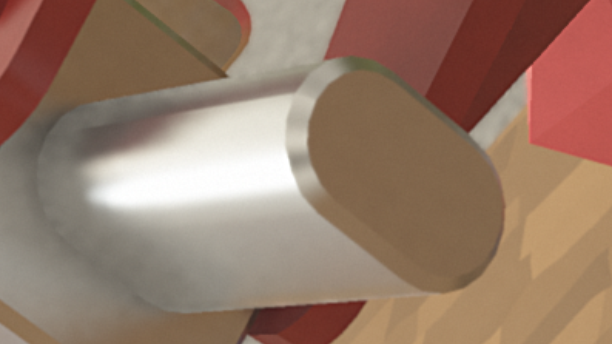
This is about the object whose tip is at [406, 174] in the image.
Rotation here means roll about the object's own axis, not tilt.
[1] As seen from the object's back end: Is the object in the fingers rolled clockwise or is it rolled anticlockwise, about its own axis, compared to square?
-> Anticlockwise

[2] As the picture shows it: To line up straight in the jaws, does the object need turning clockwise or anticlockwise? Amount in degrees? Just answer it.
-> Anticlockwise, 5°

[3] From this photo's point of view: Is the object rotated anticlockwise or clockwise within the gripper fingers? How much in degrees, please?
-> Clockwise, 5°
